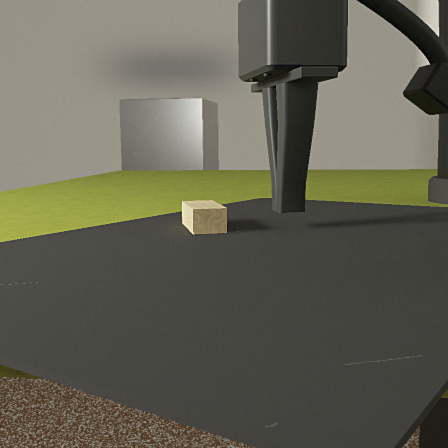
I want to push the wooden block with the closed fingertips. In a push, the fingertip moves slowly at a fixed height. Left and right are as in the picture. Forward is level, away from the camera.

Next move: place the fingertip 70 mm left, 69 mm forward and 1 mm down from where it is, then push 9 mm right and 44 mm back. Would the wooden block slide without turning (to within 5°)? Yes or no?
Yes
